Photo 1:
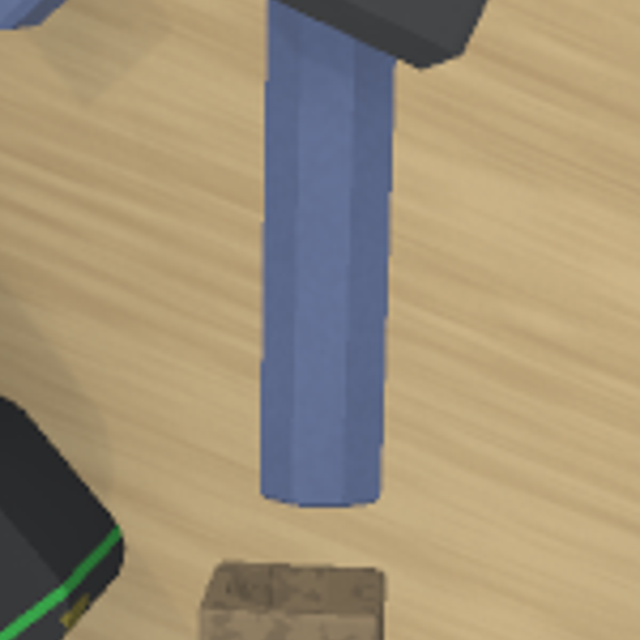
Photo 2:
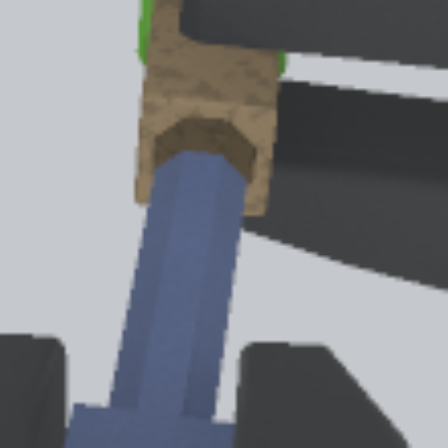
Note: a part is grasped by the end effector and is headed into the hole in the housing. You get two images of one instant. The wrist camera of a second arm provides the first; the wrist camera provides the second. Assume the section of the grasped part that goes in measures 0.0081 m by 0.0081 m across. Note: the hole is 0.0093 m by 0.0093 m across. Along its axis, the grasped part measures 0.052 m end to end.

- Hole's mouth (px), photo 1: (295,588)
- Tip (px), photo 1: (320,496)
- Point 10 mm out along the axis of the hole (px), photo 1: (298,446)
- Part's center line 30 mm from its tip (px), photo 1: (332,33)
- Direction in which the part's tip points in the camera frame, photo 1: [-0.05, 0.95, 0.32]
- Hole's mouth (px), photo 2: (204,160)
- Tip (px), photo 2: (200,188)
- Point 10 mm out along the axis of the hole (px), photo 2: (198,226)
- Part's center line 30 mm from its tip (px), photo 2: (161,415)
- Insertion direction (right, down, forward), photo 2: [0.00, -0.65, 0.76]
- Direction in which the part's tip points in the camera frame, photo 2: [0.05, -0.65, 0.76]
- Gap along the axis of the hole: 6.6 mm
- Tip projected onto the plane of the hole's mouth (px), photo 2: (203,145)
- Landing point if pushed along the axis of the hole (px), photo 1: (318,588)
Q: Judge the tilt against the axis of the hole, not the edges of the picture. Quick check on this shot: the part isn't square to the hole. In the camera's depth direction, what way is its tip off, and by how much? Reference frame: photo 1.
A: Toward the camera, 3°
